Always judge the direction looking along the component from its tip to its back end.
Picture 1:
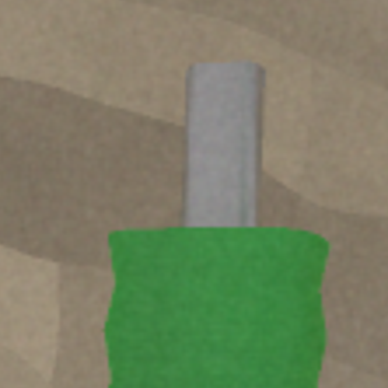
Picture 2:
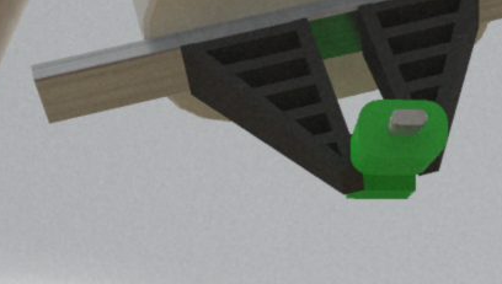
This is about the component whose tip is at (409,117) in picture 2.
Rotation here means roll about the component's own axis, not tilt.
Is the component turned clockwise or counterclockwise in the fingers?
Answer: Clockwise
